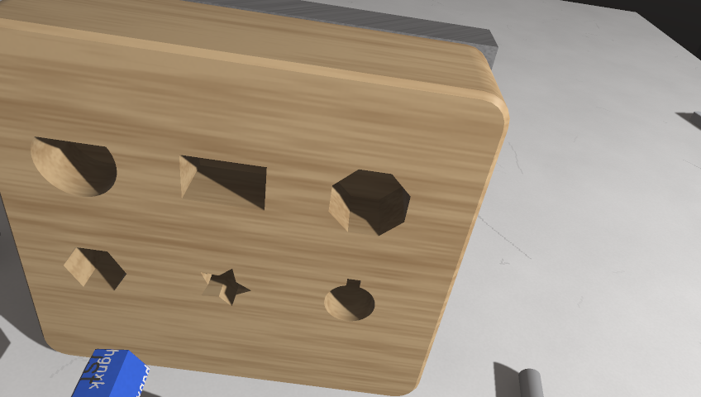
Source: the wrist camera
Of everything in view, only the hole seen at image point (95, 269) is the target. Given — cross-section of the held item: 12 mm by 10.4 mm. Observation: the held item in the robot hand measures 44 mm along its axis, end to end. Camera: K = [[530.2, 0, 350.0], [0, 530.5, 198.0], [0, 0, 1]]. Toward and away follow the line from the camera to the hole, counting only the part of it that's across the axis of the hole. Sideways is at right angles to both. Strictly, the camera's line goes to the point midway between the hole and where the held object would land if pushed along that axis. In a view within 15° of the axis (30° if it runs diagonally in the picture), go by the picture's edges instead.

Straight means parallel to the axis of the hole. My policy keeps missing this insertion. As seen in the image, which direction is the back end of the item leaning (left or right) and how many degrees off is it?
Right, 2 degrees

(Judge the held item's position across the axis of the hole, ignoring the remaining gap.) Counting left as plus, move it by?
13 mm

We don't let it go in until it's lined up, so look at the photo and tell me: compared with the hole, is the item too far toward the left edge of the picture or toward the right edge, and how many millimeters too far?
Toward the right edge, 13 mm

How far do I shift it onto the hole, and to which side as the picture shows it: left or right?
13 mm to the left

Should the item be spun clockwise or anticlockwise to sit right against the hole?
clockwise

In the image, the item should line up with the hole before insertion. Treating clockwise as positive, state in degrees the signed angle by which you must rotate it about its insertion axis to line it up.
+5°

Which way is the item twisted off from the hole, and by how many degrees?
Counterclockwise, 5°
